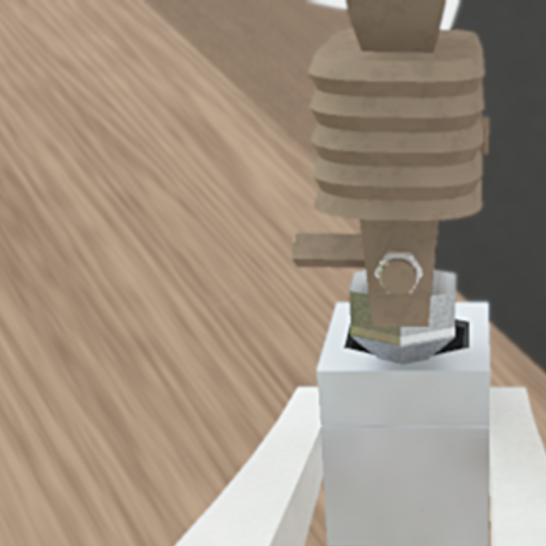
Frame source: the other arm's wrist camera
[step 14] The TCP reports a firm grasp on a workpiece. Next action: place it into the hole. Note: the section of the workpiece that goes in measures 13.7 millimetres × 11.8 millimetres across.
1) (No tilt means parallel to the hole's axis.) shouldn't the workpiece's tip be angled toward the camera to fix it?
no
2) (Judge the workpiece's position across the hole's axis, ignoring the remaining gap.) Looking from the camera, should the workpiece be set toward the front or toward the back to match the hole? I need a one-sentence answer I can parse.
It should be set toward the back.
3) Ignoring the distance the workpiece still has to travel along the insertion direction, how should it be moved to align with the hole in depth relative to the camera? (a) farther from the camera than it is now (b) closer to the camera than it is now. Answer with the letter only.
a
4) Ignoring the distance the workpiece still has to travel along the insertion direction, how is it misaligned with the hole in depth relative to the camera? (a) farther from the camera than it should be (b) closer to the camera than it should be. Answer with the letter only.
b
